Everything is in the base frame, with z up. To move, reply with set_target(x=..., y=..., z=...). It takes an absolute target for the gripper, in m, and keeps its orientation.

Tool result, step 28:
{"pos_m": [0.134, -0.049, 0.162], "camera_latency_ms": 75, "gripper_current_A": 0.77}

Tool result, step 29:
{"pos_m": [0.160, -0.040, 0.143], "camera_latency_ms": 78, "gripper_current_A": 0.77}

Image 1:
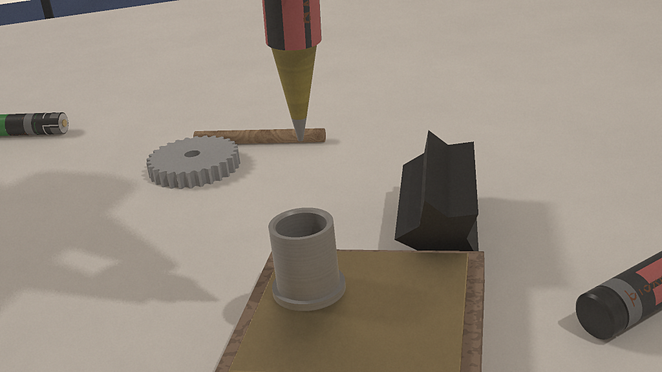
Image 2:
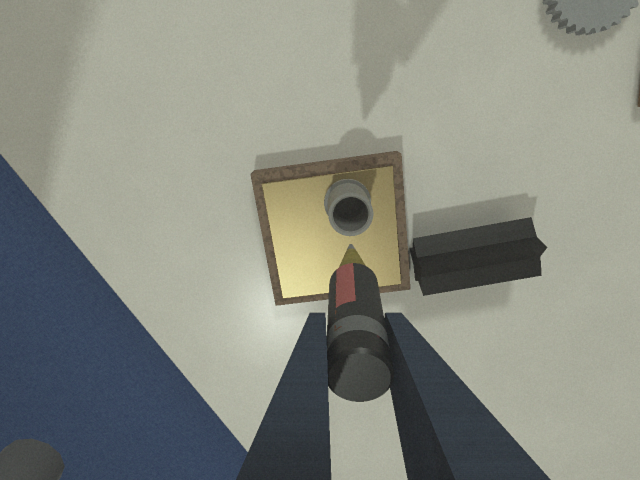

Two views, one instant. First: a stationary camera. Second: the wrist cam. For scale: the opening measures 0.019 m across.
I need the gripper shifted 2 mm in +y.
set_target(x=0.160, y=-0.038, z=0.143)
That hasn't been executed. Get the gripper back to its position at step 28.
set_target(x=0.134, y=-0.049, z=0.162)
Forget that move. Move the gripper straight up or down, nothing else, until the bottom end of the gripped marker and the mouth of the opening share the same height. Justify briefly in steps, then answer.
Now at [0.160, -0.040, 0.143]
Move by [0.000, 0.000, -0.034]
x: 0.160 + 0.000 = 0.160
y: -0.040 + 0.000 = -0.040
z: 0.143 - 0.034 = 0.109
So: set_target(x=0.160, y=-0.040, z=0.109)
